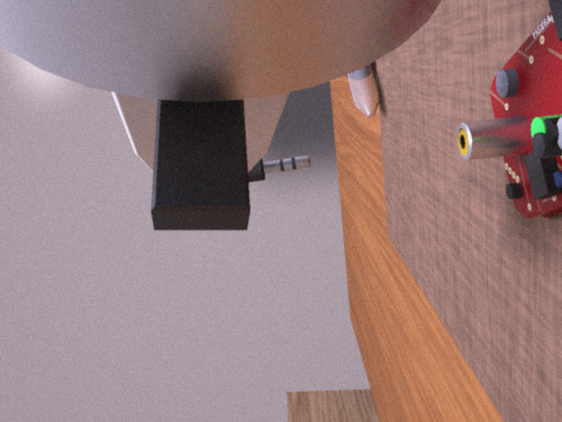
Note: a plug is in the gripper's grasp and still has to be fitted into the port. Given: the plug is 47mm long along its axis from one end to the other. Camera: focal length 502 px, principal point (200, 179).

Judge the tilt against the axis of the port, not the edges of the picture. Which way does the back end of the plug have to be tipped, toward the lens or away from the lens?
Toward the lens

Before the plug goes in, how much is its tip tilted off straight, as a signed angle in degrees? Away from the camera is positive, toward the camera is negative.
-5°

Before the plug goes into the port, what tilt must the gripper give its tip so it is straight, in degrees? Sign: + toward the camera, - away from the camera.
-5°

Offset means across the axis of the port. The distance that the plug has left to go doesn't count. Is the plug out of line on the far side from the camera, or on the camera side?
On the far side from the camera, 2.4 mm.

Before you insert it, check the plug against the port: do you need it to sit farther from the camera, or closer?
Closer

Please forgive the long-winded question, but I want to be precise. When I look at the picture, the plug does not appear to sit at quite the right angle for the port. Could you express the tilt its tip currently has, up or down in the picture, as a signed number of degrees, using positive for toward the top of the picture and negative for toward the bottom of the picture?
+3°

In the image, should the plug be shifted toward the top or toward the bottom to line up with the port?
Toward the top

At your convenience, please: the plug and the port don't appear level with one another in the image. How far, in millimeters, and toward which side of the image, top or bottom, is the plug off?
Toward the bottom, 0.6 mm

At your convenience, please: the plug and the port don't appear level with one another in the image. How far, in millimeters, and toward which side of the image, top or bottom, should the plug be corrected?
Toward the top, 0.6 mm
